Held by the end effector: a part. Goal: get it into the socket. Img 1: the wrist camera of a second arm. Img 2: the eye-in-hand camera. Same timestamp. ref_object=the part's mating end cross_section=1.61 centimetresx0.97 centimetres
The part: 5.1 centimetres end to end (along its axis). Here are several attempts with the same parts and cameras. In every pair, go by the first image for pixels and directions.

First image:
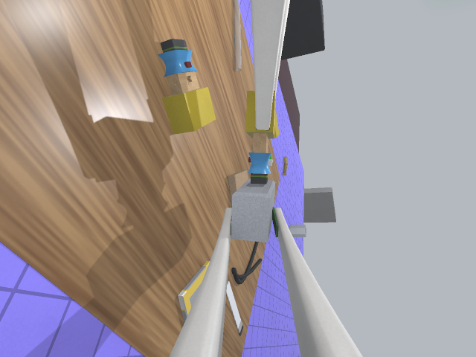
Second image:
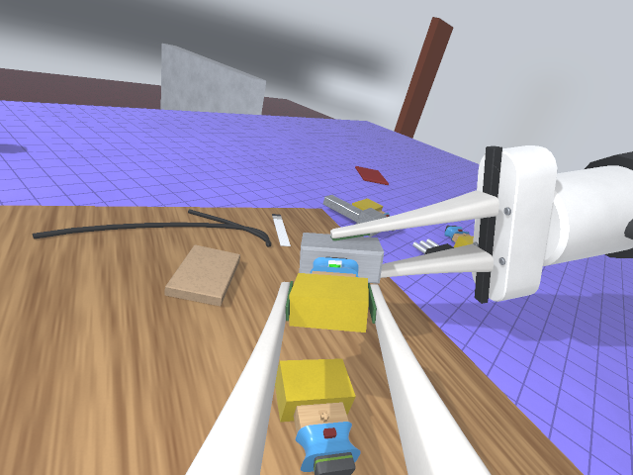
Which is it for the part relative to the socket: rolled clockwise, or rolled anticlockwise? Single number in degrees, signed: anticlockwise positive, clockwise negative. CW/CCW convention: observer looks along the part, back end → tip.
2

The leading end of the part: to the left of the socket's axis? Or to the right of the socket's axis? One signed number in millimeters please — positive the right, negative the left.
1.8

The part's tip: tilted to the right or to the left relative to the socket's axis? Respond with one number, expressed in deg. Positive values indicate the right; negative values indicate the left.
0
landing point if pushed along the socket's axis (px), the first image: [259, 184]

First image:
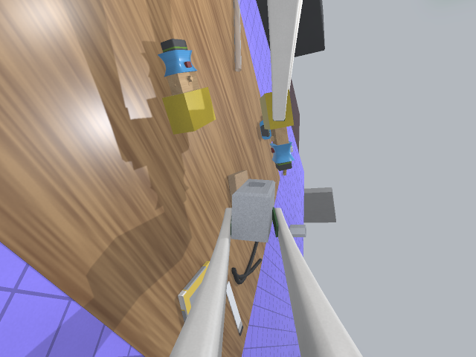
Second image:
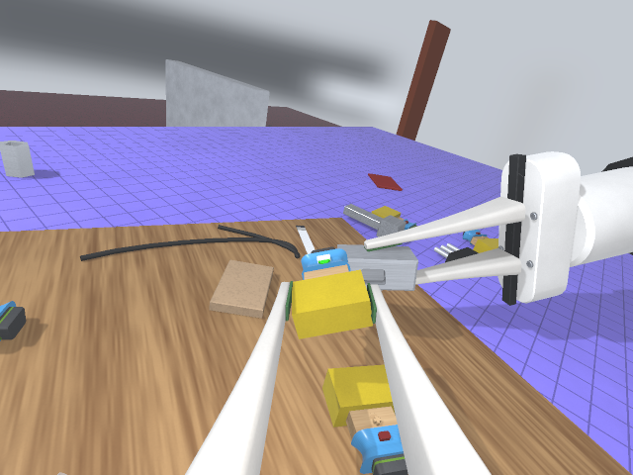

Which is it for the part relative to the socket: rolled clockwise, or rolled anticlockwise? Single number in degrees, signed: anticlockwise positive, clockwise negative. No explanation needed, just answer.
12

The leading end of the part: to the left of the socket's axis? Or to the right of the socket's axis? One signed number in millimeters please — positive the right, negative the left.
17.9

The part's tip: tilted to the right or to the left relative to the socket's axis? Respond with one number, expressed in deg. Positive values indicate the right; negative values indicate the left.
12
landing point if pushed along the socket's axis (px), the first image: [283, 178]
